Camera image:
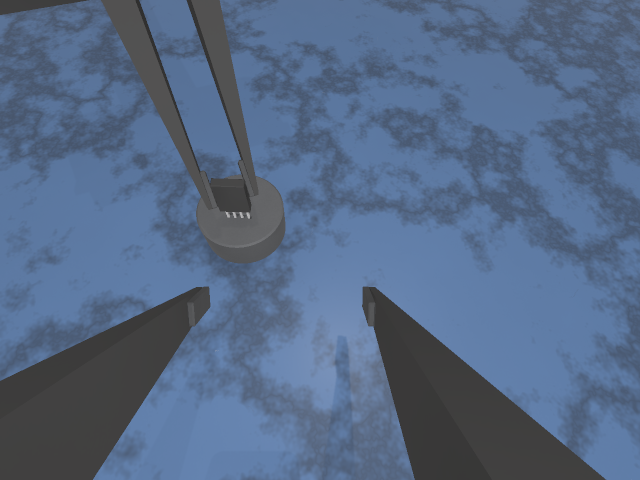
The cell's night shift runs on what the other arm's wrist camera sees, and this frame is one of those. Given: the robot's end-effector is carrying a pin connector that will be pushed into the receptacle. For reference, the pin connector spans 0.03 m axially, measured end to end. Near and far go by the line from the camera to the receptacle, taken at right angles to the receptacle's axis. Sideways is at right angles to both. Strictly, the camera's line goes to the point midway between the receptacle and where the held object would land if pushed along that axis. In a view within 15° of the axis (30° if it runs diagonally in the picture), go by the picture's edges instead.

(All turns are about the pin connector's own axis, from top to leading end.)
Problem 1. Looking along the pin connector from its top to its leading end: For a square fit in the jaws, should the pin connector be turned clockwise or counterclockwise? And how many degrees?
23.3 degrees counterclockwise

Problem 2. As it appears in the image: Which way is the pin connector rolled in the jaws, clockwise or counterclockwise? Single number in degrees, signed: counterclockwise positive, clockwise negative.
-23.3

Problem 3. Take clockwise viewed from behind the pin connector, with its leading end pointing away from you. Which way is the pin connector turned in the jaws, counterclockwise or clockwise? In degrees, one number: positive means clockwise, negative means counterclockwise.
23.3

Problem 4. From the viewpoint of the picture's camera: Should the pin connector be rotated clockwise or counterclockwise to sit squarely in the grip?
Counterclockwise
